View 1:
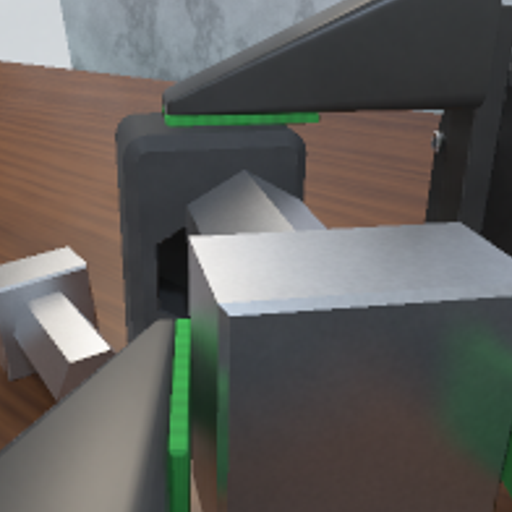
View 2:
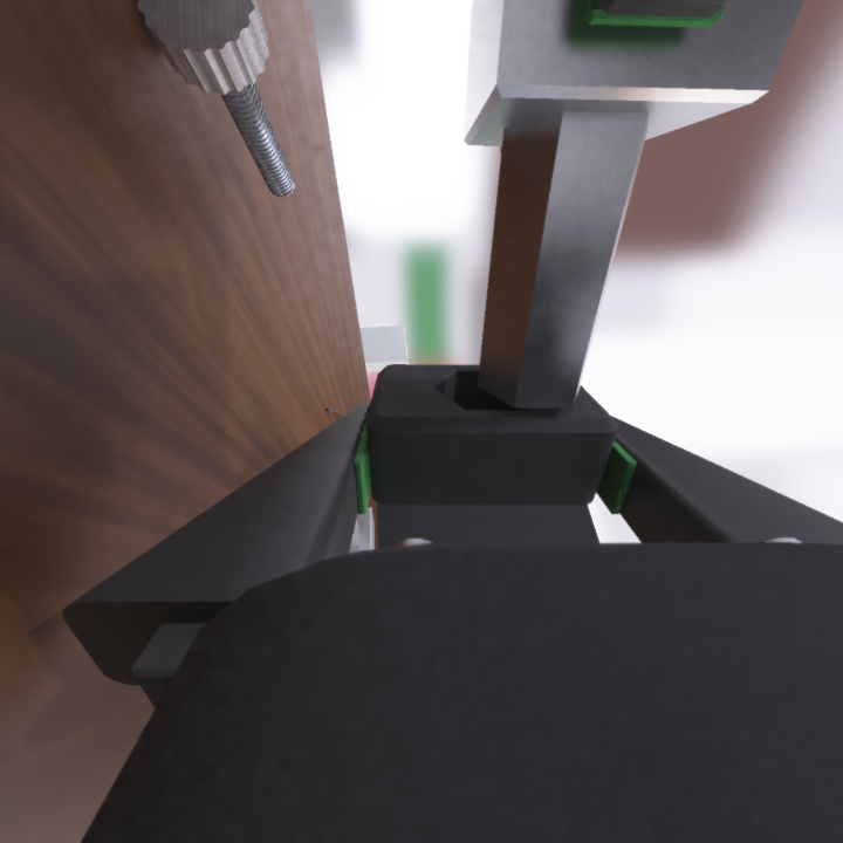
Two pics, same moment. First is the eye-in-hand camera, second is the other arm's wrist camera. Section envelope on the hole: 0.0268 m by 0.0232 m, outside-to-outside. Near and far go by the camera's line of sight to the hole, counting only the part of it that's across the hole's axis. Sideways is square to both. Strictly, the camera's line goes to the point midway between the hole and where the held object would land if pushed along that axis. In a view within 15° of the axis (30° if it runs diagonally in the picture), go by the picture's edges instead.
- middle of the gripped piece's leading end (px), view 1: (243, 234)
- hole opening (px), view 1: (218, 274)
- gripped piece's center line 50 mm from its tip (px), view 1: (320, 356)
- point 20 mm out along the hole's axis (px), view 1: (239, 317)
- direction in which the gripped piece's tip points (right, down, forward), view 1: [-0.17, -0.46, 0.87]
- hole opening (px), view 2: (487, 387)
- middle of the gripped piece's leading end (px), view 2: (528, 386)
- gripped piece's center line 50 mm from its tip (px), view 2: (578, 116)
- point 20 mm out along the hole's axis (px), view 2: (497, 306)
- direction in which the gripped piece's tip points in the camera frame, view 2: [-0.01, 0.87, 0.48]
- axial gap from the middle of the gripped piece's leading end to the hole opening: 0.0023 m
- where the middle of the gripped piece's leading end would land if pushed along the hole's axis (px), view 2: (527, 395)
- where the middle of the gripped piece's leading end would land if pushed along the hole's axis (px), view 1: (240, 230)

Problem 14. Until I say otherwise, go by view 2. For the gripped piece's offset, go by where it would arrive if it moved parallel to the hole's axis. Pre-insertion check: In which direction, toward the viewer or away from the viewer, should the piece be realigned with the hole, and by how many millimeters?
Away from the viewer, 1.7 mm

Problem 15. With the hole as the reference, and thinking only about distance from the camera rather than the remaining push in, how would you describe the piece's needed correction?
Further from the camera

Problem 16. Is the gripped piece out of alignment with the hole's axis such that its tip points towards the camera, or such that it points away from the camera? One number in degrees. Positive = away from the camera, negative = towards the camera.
0
